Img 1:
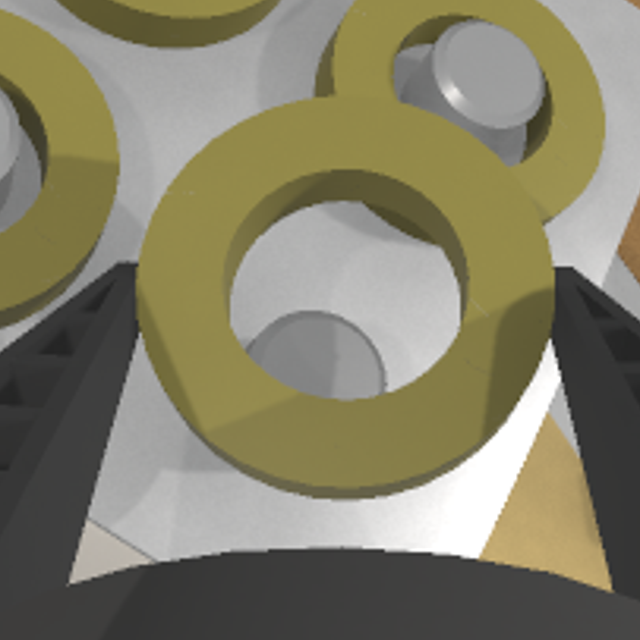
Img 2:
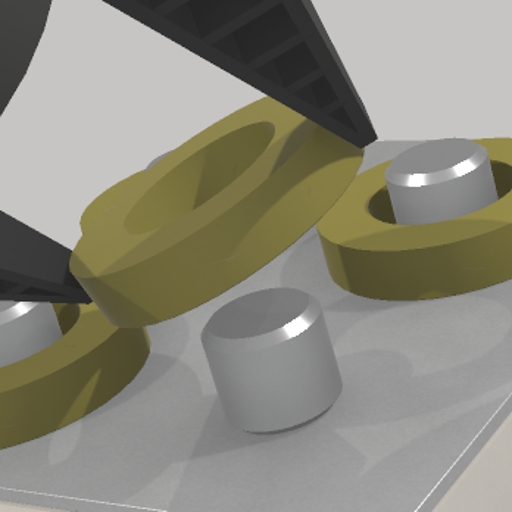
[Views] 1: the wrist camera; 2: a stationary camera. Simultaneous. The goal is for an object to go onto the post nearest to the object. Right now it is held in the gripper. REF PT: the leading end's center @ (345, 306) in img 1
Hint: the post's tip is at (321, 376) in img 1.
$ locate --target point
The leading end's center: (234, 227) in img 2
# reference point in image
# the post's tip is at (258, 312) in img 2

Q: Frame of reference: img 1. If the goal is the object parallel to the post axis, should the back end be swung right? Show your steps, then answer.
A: Leading end at (345, 306)
10 mm back along its center line: (345, 286)
If it were straight, that would be at (366, 286)
The difference has a component of 20.2 px left
At about 6.32 px/mm, that's 20.2 / 6.32 = 3.2 mm
Its back end leans asin(3.2 / 10) = 19° that way, so its leading end points right
Final answer: yes
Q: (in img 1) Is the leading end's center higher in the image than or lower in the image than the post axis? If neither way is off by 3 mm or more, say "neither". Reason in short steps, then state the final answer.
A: Leading end at (345, 306), post at (321, 376)
Gap along the axis ≈ 16.2 mm
Pushed straight on, it lands at (314, 335)
Its miss has a component of 40.6 px up in the image
Scale that way ≈ 5.6 px/mm
Offset = 40.6 / 5.6 = 7.3 mm
Final answer: higher
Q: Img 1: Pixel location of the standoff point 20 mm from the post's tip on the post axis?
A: (361, 344)
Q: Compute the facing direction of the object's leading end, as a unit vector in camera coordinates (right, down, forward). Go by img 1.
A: [0.02, 0.52, 0.85]
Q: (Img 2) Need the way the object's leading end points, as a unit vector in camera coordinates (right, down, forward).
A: [0.53, 0.79, 0.30]
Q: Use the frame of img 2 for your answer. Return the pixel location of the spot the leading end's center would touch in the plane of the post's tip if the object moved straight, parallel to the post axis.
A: (255, 297)
